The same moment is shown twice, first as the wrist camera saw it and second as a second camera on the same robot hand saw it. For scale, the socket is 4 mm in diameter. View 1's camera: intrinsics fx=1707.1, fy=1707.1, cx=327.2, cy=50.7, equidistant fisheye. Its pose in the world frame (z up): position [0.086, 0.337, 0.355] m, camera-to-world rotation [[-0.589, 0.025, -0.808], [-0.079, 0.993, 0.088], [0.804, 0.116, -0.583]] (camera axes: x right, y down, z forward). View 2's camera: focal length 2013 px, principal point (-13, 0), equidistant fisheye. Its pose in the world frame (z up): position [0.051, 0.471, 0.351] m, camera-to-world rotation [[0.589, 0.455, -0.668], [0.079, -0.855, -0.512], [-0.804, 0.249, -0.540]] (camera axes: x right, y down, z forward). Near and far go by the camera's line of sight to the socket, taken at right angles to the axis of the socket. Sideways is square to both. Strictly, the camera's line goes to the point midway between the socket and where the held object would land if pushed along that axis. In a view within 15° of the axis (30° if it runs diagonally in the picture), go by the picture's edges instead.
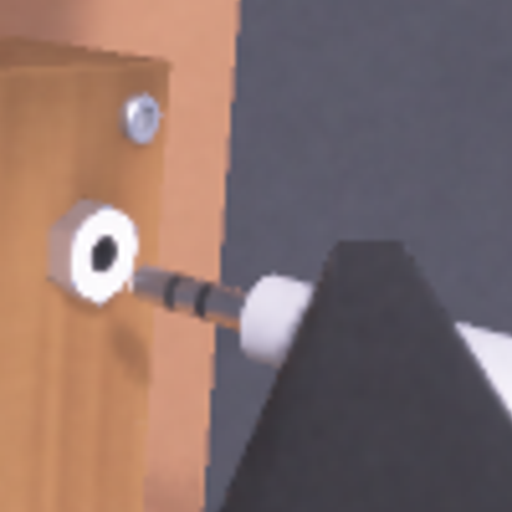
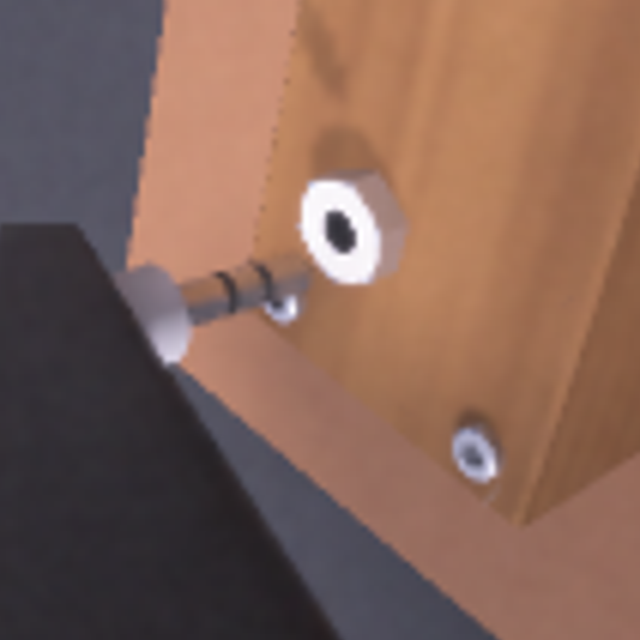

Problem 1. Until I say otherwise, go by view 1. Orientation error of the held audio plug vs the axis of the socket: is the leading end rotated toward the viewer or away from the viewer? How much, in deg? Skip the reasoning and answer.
6° toward

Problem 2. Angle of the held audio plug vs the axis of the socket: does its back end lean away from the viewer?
yes

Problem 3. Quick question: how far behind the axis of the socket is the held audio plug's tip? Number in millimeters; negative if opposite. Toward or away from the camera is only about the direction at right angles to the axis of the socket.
-2.4

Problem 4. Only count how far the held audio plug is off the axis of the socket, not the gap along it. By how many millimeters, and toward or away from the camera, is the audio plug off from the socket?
2.4 mm toward the camera.
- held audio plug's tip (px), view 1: (138, 281)
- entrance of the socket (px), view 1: (103, 254)
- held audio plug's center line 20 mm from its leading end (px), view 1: (321, 333)
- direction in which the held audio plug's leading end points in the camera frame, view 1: [-0.86, -0.16, 0.49]
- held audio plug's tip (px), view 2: (301, 270)
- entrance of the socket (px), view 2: (339, 232)
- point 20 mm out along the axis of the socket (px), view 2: (156, 314)
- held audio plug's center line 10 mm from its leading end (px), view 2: (201, 300)
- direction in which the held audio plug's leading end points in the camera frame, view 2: [0.86, -0.16, 0.49]
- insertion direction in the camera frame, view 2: [0.80, -0.25, 0.54]
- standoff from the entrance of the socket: 7.2 mm
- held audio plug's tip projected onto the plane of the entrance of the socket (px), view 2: (364, 241)
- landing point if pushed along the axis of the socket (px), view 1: (83, 266)

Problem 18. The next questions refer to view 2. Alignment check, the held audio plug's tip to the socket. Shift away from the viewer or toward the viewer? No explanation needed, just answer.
away

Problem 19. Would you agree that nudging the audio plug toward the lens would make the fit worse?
Yes
